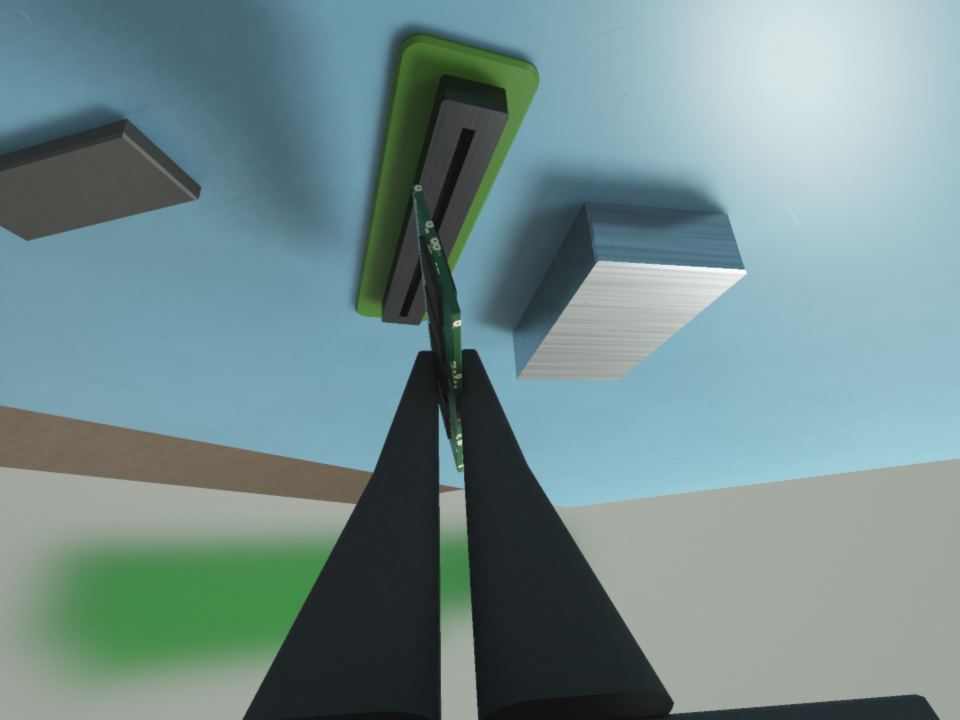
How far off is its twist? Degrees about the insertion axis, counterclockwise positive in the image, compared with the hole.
+14.8
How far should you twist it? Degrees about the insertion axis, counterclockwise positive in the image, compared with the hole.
-14.8
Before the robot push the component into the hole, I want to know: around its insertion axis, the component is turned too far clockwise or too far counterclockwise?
Too far counterclockwise
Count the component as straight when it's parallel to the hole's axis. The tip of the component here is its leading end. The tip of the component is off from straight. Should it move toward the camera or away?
toward
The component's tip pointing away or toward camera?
away
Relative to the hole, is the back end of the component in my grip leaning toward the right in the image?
Yes
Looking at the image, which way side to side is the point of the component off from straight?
Left
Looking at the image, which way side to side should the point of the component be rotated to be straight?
Right
